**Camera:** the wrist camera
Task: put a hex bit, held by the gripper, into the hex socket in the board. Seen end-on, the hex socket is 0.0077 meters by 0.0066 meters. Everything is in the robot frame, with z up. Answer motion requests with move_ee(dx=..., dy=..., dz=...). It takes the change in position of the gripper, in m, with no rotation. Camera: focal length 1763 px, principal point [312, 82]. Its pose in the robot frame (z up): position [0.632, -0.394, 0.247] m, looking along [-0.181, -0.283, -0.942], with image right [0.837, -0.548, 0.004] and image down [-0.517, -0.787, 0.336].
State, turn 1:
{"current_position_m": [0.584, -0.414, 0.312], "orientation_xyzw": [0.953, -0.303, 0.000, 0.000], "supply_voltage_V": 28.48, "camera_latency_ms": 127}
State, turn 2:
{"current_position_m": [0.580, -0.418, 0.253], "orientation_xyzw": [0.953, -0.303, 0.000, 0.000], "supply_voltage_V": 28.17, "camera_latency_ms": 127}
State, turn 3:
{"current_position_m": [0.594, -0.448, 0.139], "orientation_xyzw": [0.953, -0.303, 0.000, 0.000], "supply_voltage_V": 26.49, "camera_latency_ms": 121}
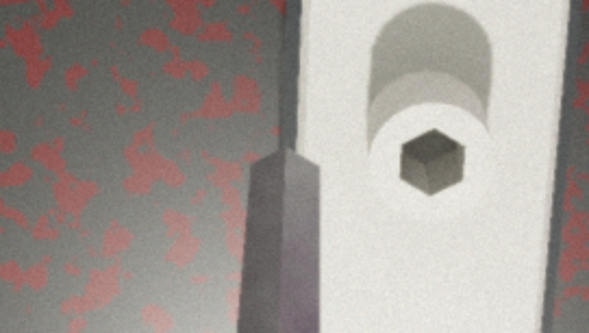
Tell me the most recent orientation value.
[0.953, -0.303, 0.000, 0.000]

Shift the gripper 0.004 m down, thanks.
move_ee(dx=0.000, dy=0.000, dz=-0.004)
